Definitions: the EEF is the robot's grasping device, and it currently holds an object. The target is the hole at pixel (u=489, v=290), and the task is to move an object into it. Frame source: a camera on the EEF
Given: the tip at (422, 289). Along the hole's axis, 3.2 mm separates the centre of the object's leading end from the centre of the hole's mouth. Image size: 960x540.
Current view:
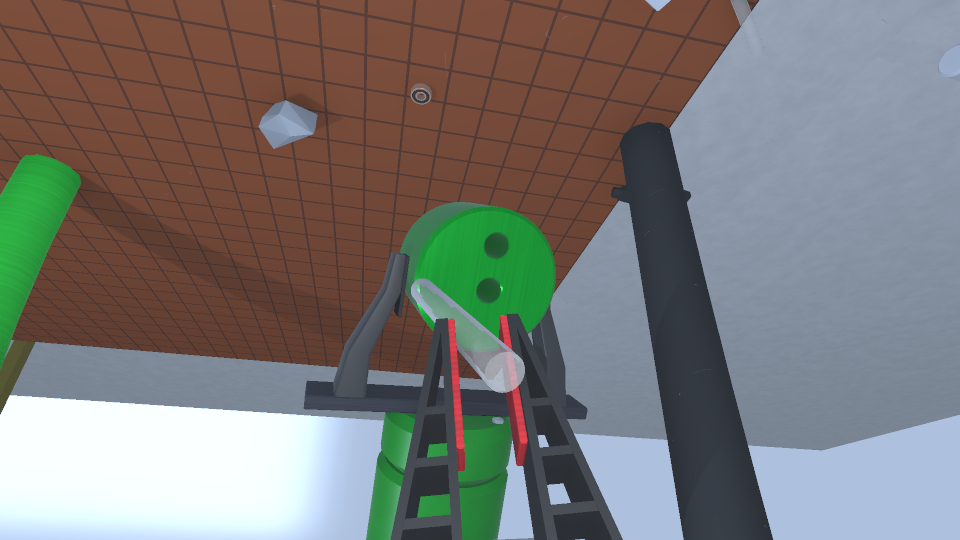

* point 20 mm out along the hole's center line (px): (505, 301)
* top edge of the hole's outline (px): (489, 278)
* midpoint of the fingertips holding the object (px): (477, 330)
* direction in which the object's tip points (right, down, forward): [-0.30, -0.17, 0.94]
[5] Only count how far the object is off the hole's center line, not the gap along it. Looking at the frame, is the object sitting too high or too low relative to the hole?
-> Too high
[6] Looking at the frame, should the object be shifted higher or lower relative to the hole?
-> Lower
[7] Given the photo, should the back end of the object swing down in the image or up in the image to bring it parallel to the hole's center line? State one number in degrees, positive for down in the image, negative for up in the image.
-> 1
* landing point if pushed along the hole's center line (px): (420, 288)
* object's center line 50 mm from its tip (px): (454, 321)
